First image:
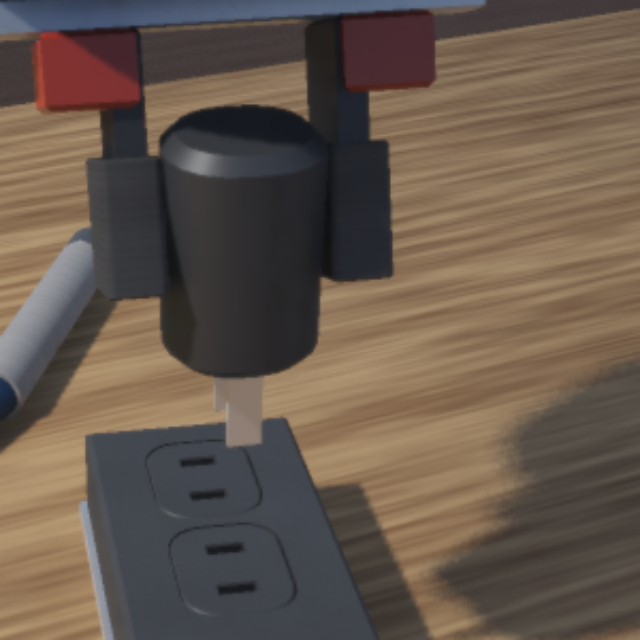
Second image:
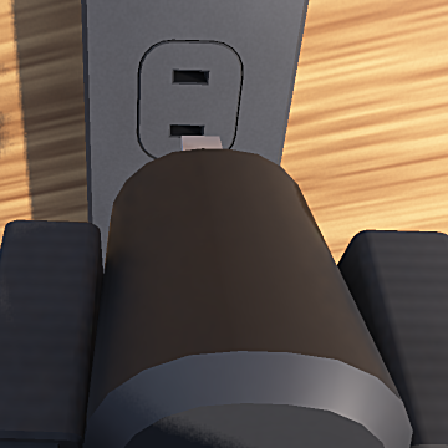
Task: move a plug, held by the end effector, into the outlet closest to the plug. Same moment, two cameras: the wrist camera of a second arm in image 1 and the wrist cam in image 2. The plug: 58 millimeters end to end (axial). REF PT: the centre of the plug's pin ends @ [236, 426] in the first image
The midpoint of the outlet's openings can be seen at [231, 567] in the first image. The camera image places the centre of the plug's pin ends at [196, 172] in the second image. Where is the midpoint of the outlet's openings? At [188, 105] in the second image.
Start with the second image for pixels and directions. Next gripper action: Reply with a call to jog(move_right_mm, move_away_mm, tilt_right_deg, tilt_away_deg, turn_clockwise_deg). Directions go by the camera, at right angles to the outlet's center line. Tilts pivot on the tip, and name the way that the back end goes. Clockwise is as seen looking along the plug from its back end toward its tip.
jog(0.2, -0.2, 0, 0, 0)
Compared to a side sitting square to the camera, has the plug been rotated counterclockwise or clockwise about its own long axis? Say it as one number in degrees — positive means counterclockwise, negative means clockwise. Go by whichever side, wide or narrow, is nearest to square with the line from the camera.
-12
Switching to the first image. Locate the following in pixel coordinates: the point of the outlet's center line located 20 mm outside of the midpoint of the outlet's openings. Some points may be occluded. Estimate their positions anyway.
[234, 485]
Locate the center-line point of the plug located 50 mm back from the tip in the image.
[242, 176]
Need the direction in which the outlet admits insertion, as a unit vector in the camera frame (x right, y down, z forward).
[0.01, 0.84, 0.54]
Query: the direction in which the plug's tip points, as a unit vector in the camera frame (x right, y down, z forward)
[0.01, 0.84, 0.54]
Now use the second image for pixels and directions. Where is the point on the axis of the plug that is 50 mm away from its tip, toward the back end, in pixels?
[233, 409]
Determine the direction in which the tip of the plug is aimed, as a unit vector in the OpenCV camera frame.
[0.02, -0.52, 0.85]
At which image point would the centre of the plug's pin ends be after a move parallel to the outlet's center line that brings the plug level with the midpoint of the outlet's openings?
[187, 105]
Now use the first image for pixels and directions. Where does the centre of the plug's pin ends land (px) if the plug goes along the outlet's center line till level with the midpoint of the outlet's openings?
[232, 566]
